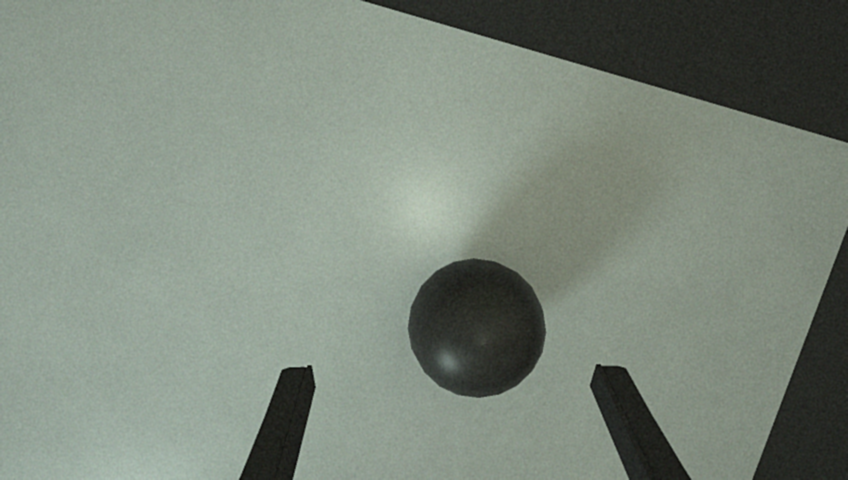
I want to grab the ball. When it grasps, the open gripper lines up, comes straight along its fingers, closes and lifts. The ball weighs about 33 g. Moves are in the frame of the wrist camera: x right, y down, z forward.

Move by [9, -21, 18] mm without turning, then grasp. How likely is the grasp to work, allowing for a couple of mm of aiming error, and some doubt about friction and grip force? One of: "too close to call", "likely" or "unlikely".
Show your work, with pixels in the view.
Open fingertips: [357, 290] and [599, 290]
Their height above the table: 38 mm
Way in: clear.
The fingers overlap it by 11 mm from their tips.
They meet a corner or a slope.
That's too steep for friction to hold.
Answer: unlikely

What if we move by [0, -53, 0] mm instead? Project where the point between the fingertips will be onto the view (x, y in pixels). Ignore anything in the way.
[453, 179]

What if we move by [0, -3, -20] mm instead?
[460, 388]

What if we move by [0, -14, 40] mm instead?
[446, 301]

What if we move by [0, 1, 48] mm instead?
[445, 339]
